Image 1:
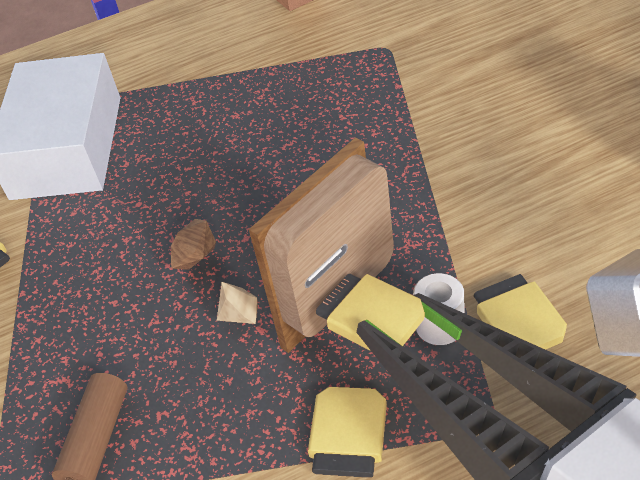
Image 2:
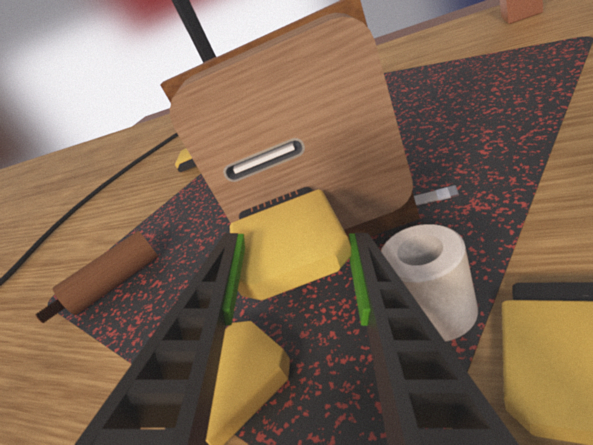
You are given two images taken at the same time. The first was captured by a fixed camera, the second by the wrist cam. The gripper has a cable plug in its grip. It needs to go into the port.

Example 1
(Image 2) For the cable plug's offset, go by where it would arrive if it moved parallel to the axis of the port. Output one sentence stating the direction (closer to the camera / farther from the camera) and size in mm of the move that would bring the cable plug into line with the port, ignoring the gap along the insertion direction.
Move it 17.8 mm closer to the camera.

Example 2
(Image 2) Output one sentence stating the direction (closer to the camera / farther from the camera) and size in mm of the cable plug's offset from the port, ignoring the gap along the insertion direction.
The cable plug is 17.8 mm farther from the camera.

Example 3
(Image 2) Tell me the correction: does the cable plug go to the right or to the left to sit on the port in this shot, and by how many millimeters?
To the left, 4.4 millimeters

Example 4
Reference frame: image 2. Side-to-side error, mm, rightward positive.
4.4 mm

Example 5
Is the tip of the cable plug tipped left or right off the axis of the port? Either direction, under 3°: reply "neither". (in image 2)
left

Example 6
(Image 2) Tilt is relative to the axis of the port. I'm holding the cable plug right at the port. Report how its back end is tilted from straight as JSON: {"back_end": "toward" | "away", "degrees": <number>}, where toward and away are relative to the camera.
{"back_end": "toward", "degrees": 3}

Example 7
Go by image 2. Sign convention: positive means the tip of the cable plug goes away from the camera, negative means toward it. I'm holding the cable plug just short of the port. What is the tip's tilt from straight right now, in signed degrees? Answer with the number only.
3

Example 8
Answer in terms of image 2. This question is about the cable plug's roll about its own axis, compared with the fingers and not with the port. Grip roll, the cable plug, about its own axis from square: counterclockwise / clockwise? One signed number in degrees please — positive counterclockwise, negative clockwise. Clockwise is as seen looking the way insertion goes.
19

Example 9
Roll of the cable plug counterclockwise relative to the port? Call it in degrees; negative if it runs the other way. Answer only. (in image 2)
-3

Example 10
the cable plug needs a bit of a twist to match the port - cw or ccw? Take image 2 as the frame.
ccw
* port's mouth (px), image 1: (326, 265)
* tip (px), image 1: (333, 293)
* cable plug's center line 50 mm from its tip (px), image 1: (410, 331)
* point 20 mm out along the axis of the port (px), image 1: (354, 283)
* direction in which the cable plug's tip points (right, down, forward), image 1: [-0.80, -0.37, 0.46]
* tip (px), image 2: (275, 204)
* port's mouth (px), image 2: (263, 160)
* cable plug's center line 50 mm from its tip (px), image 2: (296, 277)
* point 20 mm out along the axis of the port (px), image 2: (263, 182)
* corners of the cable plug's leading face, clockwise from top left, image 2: (237, 212), (309, 184), (314, 196), (242, 223)
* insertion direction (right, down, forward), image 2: [-0.07, -0.53, 0.85]
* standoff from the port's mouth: 4.5 mm
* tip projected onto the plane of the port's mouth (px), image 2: (275, 199)
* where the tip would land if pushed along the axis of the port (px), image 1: (327, 289)

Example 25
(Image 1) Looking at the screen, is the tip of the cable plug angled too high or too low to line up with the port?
Too low

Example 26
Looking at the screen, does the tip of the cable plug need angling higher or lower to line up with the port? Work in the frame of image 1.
Higher
